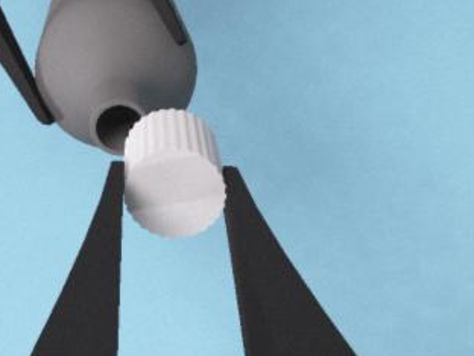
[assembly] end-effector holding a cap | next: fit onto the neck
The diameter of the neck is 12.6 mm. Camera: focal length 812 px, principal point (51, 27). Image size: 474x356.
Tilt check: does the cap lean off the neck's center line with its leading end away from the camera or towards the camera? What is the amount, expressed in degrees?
Towards, 5°
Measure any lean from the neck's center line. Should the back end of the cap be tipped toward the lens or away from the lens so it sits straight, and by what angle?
Toward the lens, 5°
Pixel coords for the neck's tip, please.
(119, 128)
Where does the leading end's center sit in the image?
(170, 150)
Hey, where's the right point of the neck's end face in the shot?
(149, 124)
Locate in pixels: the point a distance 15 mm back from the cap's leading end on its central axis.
(173, 189)
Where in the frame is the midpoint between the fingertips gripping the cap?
(172, 175)
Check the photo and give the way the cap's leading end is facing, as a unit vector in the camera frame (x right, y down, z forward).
[0.10, -0.32, 0.94]
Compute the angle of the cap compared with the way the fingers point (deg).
0°
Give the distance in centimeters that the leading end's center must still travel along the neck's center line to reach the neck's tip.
1.27 cm
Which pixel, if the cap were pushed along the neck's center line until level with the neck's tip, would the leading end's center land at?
(165, 128)
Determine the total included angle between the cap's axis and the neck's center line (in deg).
6°
